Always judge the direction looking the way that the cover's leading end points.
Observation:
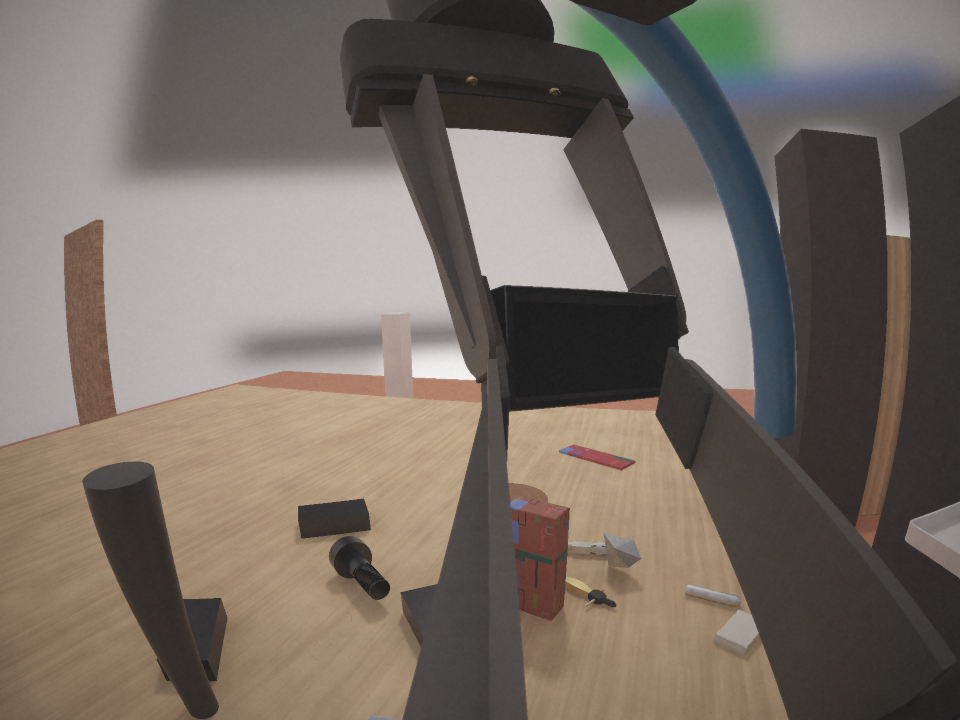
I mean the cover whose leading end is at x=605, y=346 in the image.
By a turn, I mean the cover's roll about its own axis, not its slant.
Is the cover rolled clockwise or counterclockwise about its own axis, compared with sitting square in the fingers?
counterclockwise
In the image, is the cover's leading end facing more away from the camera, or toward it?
toward
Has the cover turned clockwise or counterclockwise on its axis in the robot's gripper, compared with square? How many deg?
counterclockwise, 6°
